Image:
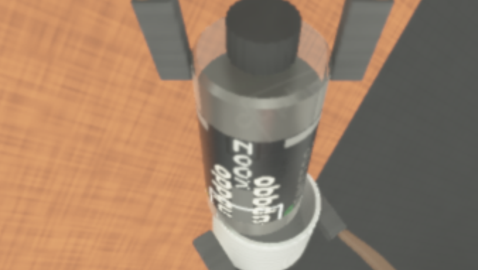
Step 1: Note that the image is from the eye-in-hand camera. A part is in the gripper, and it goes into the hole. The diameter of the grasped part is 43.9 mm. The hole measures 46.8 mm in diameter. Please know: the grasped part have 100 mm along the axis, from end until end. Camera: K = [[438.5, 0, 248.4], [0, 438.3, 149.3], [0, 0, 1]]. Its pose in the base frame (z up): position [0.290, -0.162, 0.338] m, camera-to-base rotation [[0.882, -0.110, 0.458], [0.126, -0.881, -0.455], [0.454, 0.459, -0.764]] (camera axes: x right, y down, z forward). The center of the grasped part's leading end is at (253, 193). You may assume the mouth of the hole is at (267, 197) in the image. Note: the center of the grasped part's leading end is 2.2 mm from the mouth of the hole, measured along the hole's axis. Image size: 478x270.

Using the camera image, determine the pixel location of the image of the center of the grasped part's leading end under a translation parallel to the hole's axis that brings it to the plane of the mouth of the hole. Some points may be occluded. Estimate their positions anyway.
(253, 196)

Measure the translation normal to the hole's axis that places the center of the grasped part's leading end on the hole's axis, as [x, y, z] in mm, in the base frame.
[5.9, 0.3, 3.0]

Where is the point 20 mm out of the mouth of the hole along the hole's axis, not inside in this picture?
(272, 174)

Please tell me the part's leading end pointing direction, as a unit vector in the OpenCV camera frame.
[-0.02, 0.58, 0.81]

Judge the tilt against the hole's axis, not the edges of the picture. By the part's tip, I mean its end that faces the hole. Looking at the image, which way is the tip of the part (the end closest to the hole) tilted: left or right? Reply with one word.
right

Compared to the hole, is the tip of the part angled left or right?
Right.

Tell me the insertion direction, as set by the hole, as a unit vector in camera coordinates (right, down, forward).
[-0.08, 0.58, 0.81]

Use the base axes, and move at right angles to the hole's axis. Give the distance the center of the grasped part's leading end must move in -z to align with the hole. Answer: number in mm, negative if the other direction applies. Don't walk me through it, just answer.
-3

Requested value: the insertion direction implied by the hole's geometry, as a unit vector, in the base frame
[0.24, -0.89, -0.39]

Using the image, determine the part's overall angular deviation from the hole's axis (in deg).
3.3
